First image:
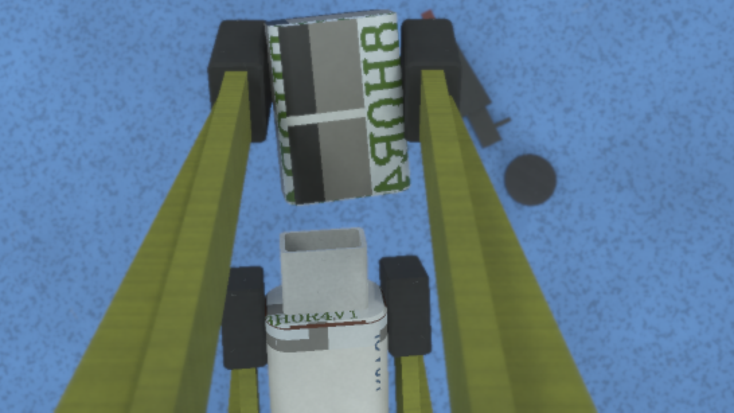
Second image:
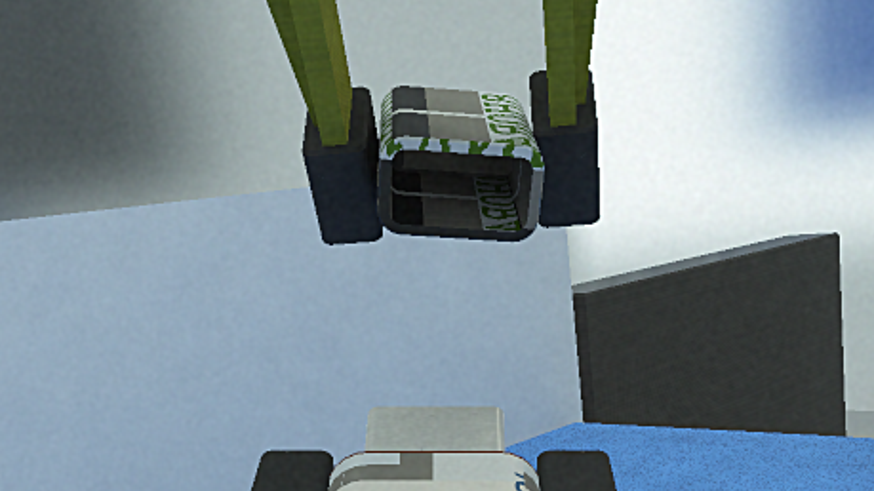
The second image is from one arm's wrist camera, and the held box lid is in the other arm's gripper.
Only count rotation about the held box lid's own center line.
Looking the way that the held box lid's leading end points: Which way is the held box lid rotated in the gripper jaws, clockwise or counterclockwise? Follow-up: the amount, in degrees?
Counterclockwise, 10 degrees
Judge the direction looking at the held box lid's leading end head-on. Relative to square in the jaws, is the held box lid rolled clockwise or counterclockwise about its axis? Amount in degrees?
Clockwise, 10 degrees
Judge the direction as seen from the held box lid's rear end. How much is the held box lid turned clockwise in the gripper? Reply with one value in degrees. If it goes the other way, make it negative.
-10
